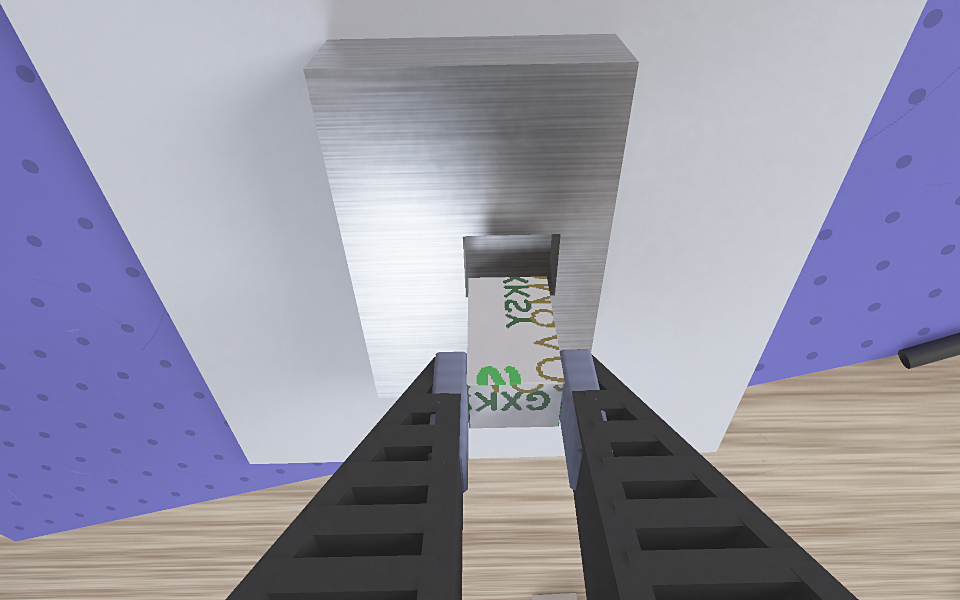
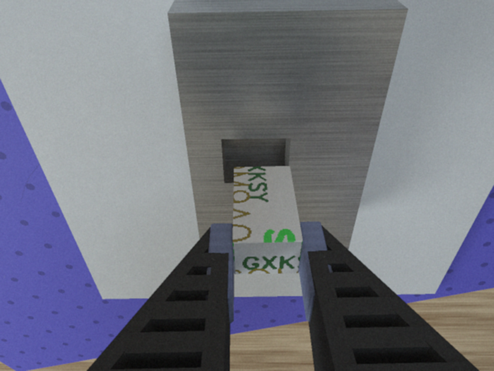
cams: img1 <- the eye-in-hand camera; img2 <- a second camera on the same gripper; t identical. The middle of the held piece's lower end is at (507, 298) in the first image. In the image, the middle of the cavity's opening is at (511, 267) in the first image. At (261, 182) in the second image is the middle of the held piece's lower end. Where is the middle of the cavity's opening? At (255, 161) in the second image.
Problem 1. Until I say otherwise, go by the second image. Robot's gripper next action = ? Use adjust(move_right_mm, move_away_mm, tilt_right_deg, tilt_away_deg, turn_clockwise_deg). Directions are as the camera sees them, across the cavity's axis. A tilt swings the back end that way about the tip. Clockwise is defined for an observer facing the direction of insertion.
adjust(-1.3, 0.2, 0, 0, 0)
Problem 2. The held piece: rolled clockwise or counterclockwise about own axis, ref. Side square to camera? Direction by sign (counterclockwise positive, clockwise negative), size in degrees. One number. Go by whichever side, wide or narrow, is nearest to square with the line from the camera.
-4
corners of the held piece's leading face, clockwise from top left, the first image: (468, 277), (546, 275), (543, 319), (470, 320)
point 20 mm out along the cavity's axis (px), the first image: (517, 334)
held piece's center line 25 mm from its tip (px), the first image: (514, 402)
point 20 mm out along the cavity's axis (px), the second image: (258, 209)
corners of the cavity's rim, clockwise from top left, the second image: (221, 139), (290, 138), (287, 182), (224, 183)
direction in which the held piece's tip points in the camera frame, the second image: [-0.01, -0.64, 0.77]
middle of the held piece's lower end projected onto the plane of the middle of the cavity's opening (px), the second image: (260, 160)
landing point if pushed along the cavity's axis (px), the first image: (504, 268)
